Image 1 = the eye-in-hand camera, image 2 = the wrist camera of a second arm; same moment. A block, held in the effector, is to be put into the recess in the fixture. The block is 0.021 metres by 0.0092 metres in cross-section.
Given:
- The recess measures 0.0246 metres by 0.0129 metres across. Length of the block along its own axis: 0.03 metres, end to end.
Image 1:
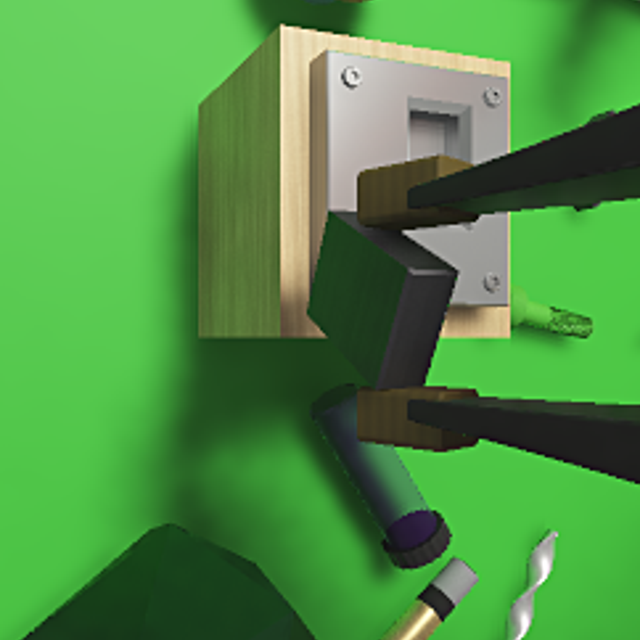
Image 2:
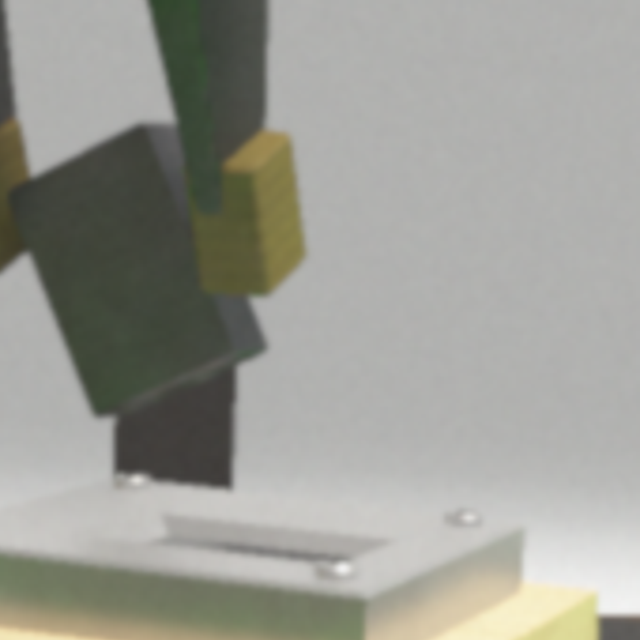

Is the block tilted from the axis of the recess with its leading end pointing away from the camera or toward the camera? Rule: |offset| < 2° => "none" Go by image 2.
Toward

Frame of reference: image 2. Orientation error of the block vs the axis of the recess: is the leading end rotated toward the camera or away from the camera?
Toward

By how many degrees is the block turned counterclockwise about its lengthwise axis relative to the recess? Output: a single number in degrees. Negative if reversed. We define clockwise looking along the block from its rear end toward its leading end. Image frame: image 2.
0

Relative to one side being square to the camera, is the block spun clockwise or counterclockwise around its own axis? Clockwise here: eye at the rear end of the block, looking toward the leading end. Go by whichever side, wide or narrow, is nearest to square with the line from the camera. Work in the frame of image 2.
Clockwise

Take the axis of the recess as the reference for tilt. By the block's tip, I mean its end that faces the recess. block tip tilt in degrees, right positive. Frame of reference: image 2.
23

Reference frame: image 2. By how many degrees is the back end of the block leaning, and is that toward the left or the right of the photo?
23°, toward the left.

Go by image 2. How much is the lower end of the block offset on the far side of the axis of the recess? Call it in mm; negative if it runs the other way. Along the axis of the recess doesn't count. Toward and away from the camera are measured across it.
38.8

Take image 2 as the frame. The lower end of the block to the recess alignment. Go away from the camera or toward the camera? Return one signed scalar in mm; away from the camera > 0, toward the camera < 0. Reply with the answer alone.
-38.8
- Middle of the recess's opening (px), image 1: (440, 165)
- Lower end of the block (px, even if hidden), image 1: (337, 263)
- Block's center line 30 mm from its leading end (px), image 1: (417, 332)
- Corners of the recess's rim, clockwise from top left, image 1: (415, 106), (464, 113), (464, 222), (415, 219)
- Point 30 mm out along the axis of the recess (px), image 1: (539, 130)
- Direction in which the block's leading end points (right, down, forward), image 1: [-0.31, -0.45, 0.84]
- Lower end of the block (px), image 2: (182, 386)
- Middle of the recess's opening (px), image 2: (244, 538)
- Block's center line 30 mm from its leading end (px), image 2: (92, 158)
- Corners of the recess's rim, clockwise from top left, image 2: (111, 535), (168, 517), (374, 541), (326, 560)
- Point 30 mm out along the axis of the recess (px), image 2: (254, 254)
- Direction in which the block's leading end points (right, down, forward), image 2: [0.37, 0.93, -0.04]
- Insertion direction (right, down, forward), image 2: [-0.05, 0.99, 0.14]
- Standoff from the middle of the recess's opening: 11.4 mm
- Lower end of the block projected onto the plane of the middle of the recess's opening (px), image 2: (180, 479)
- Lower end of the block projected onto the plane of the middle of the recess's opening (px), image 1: (311, 268)
